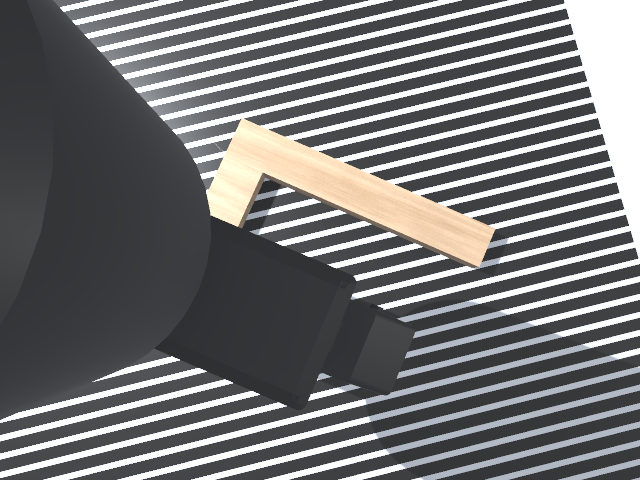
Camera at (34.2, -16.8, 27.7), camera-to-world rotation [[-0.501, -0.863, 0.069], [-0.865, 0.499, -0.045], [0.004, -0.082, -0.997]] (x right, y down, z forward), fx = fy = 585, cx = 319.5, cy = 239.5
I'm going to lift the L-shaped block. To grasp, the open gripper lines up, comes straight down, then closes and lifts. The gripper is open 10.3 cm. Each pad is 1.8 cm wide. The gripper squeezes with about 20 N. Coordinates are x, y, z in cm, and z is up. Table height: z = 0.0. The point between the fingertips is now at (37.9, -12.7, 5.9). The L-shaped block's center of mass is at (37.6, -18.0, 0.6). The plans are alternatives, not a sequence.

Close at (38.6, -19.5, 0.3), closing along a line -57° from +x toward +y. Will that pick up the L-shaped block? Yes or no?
Yes

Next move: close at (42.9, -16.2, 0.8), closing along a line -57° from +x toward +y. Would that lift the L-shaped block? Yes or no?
No

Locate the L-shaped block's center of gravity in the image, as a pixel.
(304, 210)

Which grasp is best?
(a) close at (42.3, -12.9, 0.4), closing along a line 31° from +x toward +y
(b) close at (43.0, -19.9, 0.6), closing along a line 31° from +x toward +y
(a)

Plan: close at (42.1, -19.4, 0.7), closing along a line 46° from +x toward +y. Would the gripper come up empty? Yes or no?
Yes

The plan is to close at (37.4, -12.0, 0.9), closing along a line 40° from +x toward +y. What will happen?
It's held firmly, and lifts cleanly.

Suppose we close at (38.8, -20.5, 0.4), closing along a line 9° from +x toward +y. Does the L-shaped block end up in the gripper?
No

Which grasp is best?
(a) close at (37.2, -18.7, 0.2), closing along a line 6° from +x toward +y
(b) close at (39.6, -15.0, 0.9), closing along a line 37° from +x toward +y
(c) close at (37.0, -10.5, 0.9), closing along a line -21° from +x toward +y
(b)

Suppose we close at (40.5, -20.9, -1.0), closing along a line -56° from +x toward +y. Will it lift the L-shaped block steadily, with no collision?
No.
